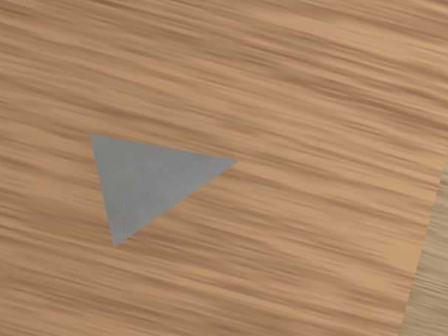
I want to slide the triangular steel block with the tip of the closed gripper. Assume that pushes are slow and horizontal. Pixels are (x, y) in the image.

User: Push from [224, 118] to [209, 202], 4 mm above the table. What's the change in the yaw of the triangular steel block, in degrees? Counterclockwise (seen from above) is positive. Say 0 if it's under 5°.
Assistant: -52
